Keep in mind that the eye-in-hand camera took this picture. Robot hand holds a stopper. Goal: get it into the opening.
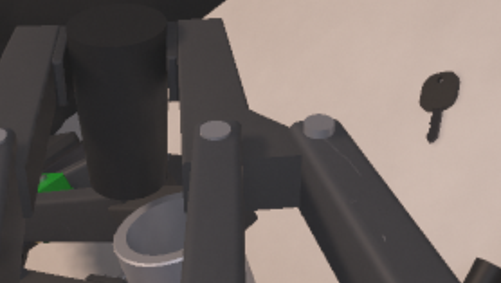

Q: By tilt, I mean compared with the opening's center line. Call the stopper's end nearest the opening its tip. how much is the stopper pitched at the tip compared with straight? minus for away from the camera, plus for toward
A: -8°
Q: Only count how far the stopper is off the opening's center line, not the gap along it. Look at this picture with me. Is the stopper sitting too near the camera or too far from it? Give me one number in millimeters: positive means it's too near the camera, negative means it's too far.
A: -10.7 mm
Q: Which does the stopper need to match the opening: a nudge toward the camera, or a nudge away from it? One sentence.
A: It needs a nudge toward the camera.
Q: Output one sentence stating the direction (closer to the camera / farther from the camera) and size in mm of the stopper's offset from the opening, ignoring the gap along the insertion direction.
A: The stopper is 10.7 mm farther from the camera.
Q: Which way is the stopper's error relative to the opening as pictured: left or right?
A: Left
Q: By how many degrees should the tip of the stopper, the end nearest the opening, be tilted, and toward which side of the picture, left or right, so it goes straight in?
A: 14° to the right
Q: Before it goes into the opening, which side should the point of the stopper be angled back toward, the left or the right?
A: It should be angled back toward the right.
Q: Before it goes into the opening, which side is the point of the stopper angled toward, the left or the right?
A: It's angled toward the left.
